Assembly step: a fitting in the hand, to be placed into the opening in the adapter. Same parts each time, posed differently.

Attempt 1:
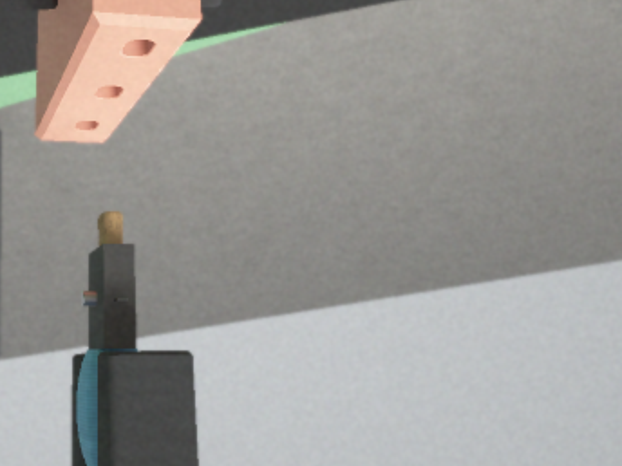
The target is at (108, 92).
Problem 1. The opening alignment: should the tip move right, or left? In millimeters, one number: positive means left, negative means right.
0.0
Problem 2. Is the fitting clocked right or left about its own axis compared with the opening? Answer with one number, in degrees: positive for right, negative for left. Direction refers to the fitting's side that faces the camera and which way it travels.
0
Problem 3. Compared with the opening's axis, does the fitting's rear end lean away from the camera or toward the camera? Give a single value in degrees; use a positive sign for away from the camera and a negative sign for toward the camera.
0
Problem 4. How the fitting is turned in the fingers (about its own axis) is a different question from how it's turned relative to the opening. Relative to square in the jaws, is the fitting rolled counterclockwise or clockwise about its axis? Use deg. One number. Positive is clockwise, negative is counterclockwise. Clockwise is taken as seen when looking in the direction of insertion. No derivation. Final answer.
0
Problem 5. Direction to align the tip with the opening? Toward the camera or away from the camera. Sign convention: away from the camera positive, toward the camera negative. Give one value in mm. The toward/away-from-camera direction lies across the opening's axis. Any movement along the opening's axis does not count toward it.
0.0

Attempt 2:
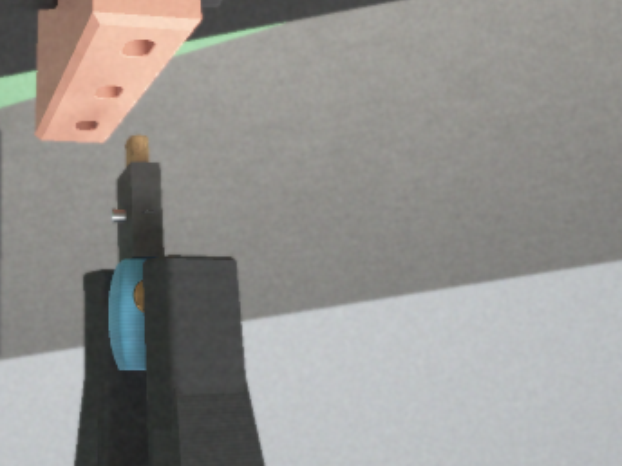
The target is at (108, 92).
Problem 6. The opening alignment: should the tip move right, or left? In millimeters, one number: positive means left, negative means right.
4.5
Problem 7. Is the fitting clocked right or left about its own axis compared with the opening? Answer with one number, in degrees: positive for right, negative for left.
-2
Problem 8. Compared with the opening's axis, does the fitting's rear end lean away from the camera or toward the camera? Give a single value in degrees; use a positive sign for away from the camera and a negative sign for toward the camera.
-1
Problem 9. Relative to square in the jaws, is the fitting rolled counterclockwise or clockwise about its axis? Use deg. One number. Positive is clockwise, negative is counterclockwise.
-15
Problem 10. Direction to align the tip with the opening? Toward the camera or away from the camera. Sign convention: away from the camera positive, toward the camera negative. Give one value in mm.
-1.0

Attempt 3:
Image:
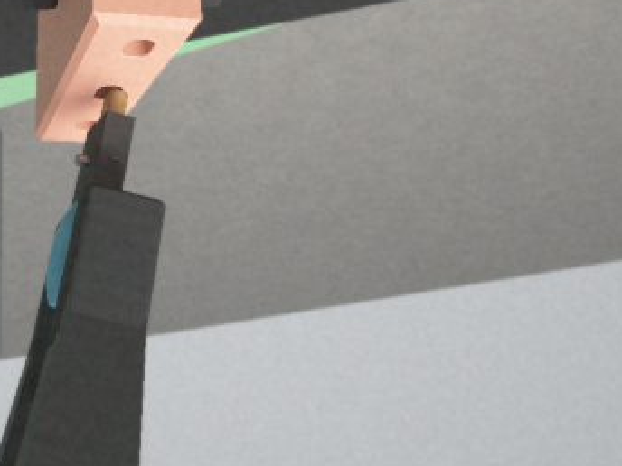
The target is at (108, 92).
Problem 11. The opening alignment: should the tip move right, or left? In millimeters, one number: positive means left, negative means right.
1.3
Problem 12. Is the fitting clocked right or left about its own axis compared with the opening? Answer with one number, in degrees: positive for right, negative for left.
5
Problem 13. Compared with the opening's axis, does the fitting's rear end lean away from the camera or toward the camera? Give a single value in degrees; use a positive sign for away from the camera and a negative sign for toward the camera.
-5
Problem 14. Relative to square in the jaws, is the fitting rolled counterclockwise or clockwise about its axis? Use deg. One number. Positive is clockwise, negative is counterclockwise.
5
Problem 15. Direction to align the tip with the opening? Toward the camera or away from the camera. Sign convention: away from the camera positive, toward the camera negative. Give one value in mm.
-0.2

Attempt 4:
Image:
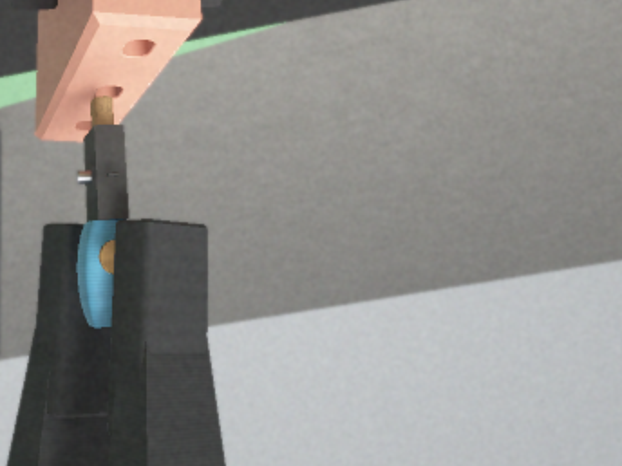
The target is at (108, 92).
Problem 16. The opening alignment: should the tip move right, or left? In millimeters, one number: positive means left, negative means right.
-1.2
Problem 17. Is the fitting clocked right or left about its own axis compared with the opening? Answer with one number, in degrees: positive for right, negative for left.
-2
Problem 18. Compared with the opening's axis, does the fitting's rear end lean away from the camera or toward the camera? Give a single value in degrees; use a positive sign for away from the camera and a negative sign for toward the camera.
6
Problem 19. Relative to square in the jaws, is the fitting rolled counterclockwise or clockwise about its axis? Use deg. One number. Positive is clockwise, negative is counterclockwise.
-25
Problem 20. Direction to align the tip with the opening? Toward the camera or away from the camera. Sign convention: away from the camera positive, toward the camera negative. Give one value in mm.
2.5

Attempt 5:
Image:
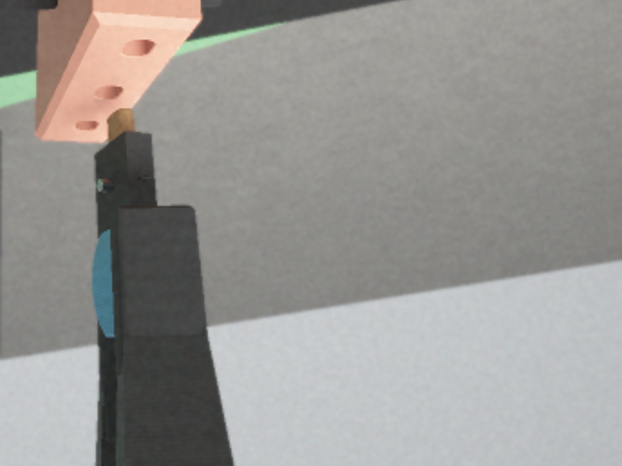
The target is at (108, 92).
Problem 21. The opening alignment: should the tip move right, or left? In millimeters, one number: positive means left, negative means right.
1.9
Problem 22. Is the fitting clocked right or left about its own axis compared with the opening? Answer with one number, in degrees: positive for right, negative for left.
13
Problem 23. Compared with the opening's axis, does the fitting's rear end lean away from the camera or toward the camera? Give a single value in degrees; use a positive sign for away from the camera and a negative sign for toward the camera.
-4
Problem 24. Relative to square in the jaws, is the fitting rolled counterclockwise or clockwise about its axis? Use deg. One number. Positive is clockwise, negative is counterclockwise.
18
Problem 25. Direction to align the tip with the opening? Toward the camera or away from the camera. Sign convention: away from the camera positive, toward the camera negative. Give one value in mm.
-2.0

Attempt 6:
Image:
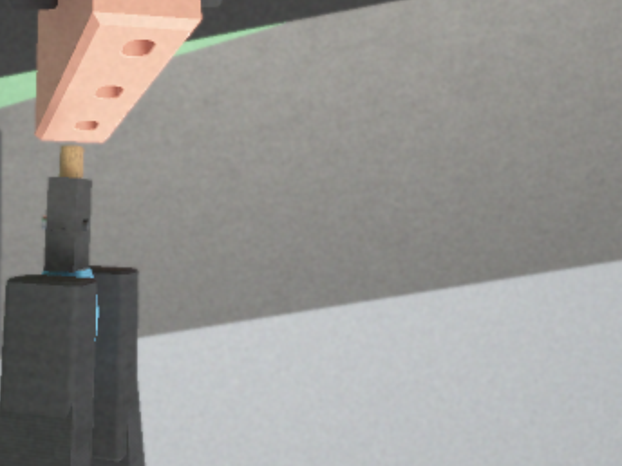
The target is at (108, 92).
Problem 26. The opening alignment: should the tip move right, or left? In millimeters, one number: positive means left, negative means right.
-6.0
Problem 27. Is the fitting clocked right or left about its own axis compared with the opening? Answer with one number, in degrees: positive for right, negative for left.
-21
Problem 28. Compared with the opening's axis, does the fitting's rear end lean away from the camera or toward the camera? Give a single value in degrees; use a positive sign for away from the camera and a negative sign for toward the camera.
10
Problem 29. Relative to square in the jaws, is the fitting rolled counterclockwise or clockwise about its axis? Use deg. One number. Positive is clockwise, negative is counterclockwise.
9
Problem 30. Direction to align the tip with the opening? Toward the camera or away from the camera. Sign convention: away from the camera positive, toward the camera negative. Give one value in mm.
-2.6

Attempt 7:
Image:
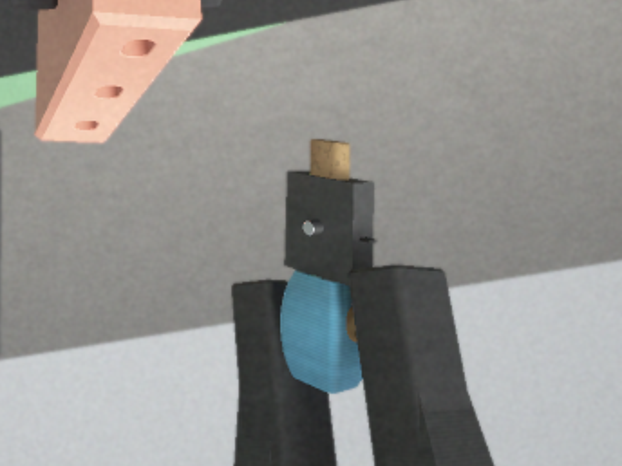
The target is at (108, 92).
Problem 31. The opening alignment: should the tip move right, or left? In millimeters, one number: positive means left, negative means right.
33.8
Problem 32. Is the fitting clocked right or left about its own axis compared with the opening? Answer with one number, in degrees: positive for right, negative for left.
25
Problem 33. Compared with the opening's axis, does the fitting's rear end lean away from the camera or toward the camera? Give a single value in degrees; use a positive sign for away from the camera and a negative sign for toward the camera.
19
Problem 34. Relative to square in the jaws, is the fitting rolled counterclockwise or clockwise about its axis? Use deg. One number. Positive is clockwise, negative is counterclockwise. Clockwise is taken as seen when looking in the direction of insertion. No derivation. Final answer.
-1
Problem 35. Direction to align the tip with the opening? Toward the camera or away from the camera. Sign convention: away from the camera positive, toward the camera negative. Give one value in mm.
7.1

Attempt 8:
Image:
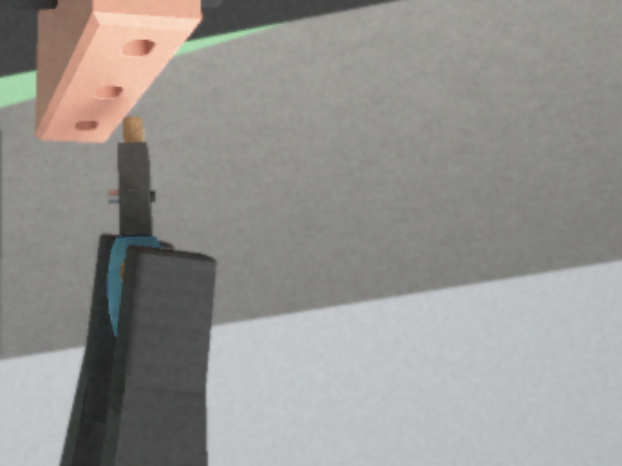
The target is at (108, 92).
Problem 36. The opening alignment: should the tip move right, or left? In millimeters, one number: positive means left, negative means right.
4.0
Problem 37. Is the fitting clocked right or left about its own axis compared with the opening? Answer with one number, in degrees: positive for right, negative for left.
-17
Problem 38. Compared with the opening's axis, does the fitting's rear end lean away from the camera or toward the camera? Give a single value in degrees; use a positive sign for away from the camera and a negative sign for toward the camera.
-1
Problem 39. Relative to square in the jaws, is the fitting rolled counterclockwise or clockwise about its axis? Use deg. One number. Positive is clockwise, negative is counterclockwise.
-16
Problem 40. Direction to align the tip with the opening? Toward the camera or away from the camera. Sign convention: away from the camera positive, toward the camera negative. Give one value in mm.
-1.7
